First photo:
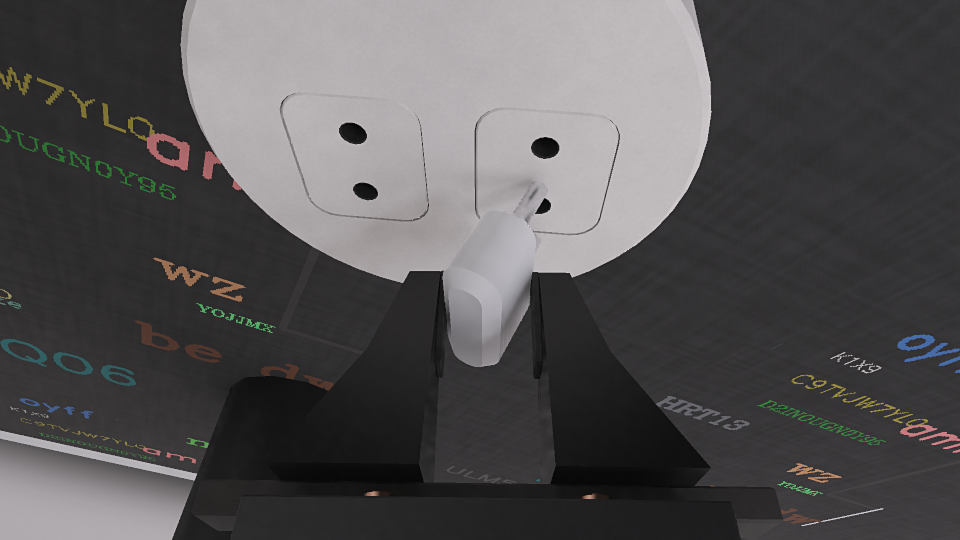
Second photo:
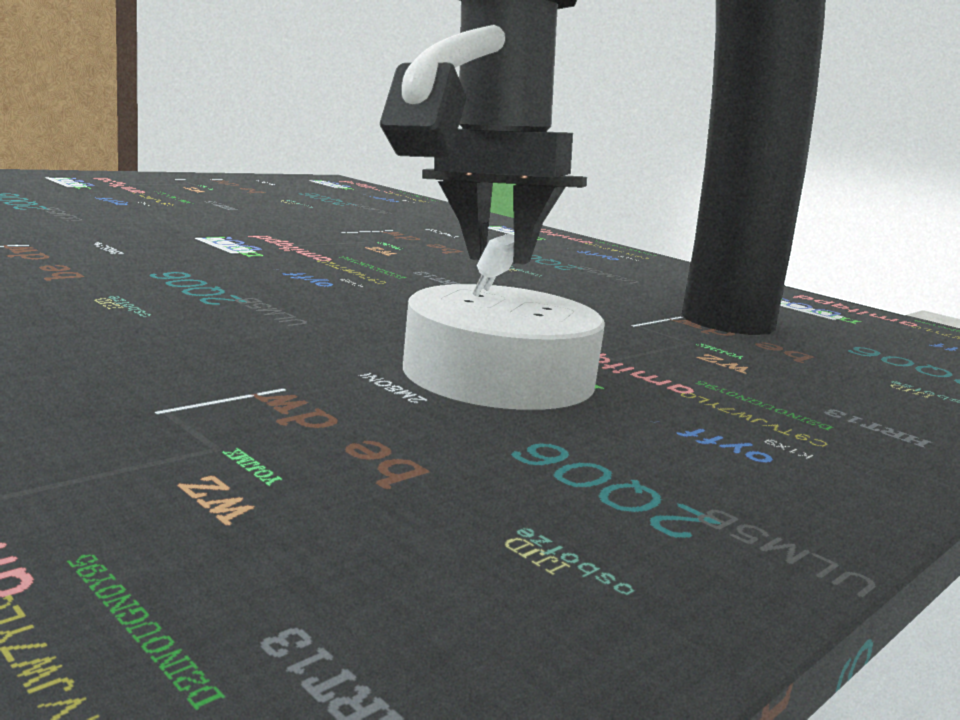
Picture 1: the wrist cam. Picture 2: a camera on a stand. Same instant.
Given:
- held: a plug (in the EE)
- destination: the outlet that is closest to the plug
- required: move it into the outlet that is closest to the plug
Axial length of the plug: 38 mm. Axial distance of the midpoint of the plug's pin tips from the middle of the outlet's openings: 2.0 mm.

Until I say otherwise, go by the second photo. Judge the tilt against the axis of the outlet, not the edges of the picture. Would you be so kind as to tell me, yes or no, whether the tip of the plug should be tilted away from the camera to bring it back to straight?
No
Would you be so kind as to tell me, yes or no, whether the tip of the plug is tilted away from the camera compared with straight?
Yes
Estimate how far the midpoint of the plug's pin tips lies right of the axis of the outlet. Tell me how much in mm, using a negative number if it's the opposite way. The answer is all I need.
+3.4
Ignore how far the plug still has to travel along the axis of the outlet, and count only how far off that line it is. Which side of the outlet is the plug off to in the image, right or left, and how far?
Right, 3.4 mm
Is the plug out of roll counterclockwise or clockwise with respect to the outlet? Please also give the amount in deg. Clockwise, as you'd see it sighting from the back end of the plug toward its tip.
Counterclockwise, 0.5°
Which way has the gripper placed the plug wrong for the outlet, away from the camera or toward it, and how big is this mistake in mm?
Away from the camera, 9.8 mm.
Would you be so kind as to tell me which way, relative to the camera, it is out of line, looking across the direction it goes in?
Away from the camera
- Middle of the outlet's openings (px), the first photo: (541, 178)
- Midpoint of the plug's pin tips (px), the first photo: (537, 213)
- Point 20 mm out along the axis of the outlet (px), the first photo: (537, 242)
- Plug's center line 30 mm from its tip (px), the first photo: (483, 302)
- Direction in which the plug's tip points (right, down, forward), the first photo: [0.45, -0.71, 0.55]
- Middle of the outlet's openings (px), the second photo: (474, 298)
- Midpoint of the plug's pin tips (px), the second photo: (480, 292)
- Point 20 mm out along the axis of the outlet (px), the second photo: (477, 266)
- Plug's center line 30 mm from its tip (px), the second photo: (501, 250)
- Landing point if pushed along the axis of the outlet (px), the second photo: (480, 295)
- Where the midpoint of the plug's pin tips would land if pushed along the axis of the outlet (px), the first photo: (537, 207)
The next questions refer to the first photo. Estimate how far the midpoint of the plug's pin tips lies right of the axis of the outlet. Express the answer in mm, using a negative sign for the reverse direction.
-0.5
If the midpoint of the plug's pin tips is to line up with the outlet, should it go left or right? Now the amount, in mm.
Right, 0.5 mm
